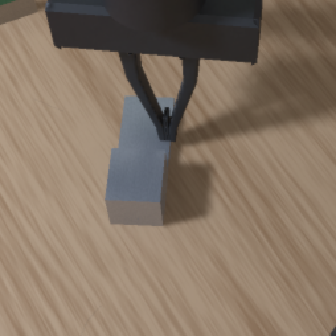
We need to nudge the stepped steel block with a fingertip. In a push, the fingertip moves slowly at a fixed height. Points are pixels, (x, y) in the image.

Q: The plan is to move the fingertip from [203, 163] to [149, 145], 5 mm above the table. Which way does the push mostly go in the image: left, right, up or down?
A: left

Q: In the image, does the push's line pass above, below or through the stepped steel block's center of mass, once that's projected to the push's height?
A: Above it

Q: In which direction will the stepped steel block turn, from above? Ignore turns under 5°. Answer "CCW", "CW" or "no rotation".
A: CCW
